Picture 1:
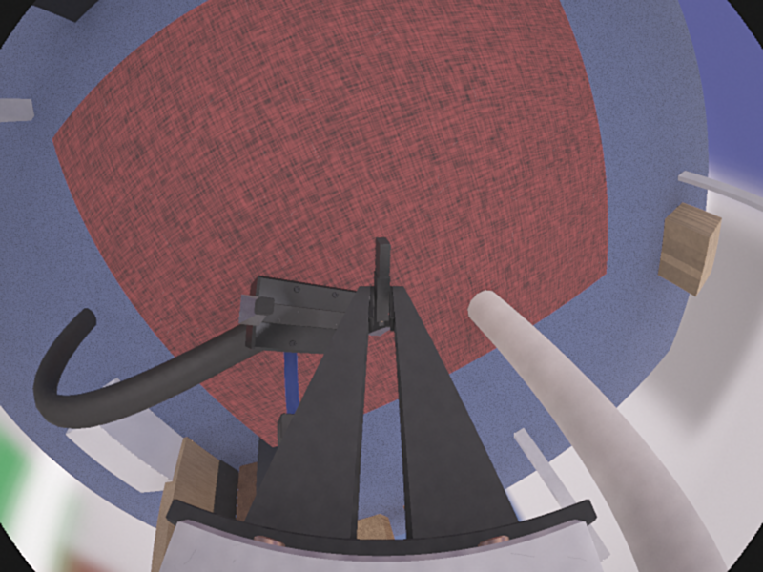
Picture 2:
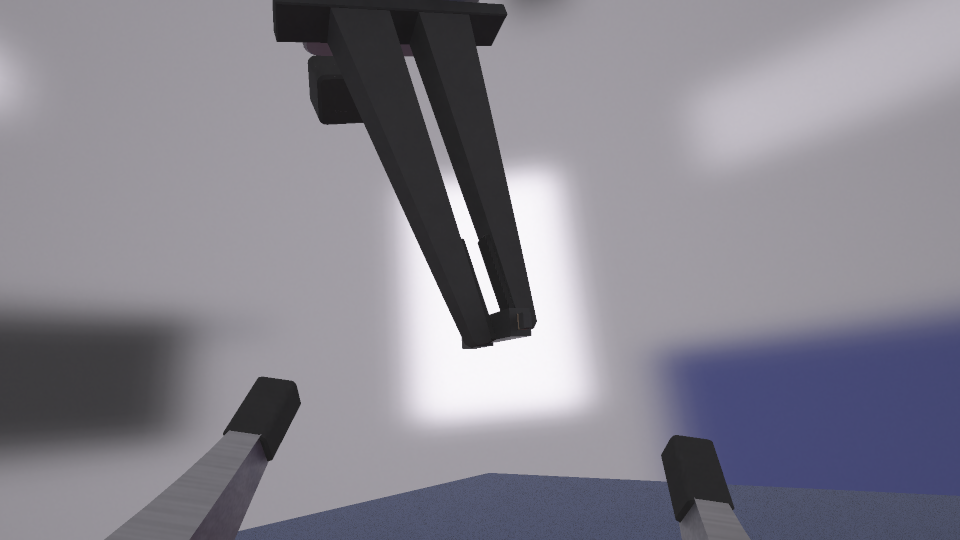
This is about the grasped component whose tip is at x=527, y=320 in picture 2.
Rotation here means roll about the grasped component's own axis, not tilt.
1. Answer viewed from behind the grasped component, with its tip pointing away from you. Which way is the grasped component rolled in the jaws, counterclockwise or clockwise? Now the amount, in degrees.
Counterclockwise, 13°
